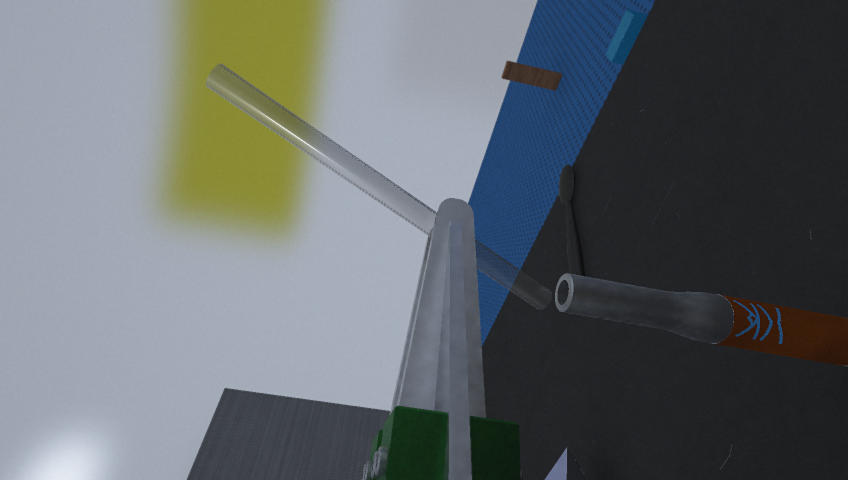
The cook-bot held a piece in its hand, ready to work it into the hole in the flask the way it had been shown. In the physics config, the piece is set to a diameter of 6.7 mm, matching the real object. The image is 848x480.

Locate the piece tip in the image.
(544, 300)

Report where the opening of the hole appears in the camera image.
(562, 292)

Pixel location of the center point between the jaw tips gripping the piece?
(449, 216)

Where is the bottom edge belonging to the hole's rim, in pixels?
(561, 304)

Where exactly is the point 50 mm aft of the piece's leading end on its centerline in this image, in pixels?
(406, 206)

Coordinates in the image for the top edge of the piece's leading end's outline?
(549, 290)

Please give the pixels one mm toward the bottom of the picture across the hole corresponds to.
3.4

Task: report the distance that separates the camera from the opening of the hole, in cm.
13.6 cm

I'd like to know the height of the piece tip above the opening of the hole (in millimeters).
3.9 mm

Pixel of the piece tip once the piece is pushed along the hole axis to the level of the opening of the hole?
(556, 302)

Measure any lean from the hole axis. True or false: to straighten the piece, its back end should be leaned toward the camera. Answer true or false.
false

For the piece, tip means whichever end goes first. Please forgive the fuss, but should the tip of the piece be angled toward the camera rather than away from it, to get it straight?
Yes

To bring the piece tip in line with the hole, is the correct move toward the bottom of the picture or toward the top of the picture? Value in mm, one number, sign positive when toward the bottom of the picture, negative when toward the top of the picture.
-3.2

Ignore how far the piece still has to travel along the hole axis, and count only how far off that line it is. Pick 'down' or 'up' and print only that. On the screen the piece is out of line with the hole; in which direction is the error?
down

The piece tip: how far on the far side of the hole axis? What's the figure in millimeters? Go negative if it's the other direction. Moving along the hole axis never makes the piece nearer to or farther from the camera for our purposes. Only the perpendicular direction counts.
+3.1

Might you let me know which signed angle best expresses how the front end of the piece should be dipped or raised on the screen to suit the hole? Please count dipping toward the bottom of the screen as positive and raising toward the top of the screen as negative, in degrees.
-22°

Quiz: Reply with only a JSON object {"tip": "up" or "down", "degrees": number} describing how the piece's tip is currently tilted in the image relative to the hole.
{"tip": "down", "degrees": 22}
